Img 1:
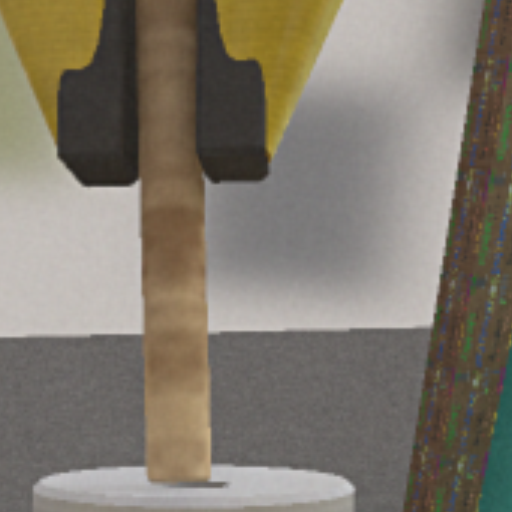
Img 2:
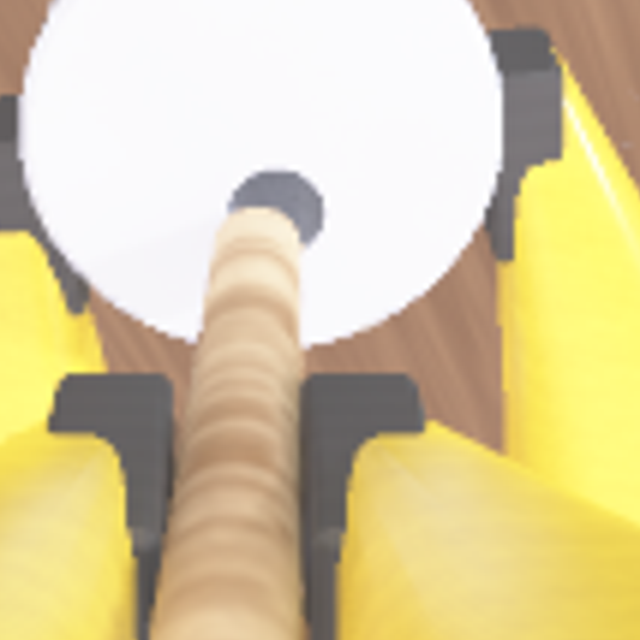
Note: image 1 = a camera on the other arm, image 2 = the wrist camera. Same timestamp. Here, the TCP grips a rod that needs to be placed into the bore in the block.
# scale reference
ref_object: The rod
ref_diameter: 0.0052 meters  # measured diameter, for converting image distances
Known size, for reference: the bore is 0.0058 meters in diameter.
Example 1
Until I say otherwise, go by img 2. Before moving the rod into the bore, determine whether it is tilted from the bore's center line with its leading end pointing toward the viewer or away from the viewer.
away

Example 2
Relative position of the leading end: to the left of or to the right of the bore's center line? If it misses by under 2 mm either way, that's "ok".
ok

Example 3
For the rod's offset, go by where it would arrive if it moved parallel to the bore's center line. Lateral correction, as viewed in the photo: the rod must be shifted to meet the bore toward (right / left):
Right

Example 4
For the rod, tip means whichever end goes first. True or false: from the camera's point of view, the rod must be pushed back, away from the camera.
False

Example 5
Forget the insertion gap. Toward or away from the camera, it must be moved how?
Toward the camera

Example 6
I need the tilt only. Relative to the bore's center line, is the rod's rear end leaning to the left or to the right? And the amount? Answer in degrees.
left, 2°

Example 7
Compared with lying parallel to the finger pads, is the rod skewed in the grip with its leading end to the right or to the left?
right
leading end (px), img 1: (179, 482)
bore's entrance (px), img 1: (195, 484)
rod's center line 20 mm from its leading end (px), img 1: (173, 233)
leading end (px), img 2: (257, 247)
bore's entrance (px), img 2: (275, 214)
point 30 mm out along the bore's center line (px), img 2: (291, 490)
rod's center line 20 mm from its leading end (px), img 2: (246, 381)
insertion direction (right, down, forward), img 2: [-0.01, -0.36, 0.93]
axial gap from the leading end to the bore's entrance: 0.4 mm
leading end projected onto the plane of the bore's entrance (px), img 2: (257, 244)
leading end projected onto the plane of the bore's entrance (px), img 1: (179, 486)

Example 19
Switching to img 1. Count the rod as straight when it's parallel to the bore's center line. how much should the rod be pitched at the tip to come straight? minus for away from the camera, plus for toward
-6°

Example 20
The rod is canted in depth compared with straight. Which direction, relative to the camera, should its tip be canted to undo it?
Away from the camera
